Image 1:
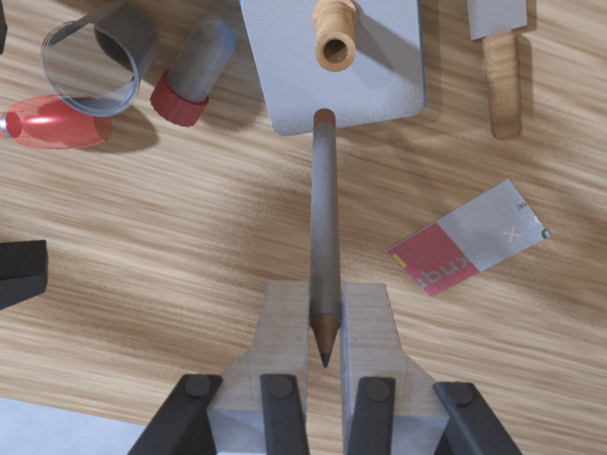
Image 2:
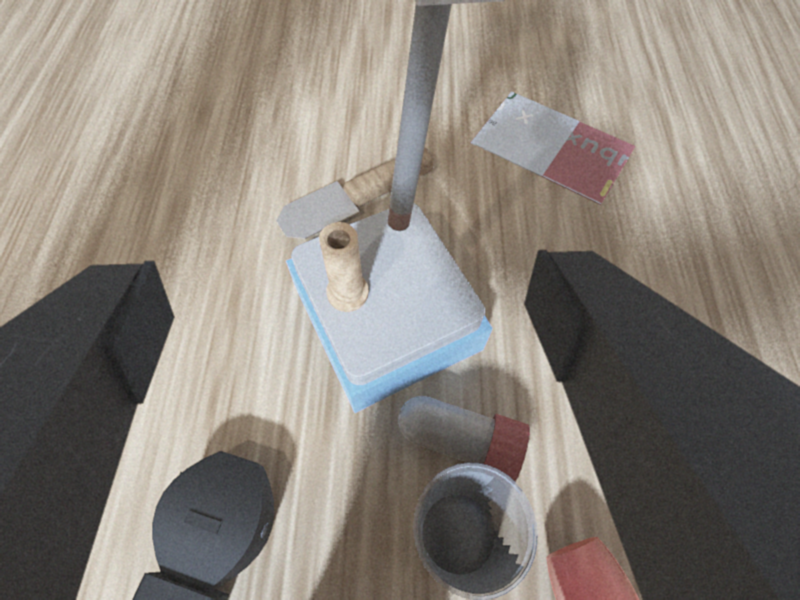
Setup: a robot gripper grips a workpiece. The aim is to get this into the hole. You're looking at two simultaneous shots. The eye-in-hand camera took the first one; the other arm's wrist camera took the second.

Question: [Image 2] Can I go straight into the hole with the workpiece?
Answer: Not yet. Swing the workpiece's rear end 5° to the left, pivoting on its leading end. Shift the workpiece 21.5 mm to the left and 0.7 mm nearer to the camera. Then guide it straight in.
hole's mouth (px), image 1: (335, 52)
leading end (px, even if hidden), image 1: (324, 116)
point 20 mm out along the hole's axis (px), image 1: (335, 74)
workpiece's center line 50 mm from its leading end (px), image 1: (324, 208)
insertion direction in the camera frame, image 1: [0.04, -0.61, 0.79]
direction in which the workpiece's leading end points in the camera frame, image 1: [0.03, -0.69, 0.73]
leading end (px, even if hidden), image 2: (398, 224)
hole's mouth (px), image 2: (338, 237)
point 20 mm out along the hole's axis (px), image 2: (332, 202)
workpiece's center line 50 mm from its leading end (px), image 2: (417, 106)
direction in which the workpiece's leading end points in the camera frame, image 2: [-0.10, 0.50, 0.86]
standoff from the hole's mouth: 4.9 mm
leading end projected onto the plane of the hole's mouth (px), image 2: (398, 232)
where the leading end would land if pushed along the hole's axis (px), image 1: (324, 110)
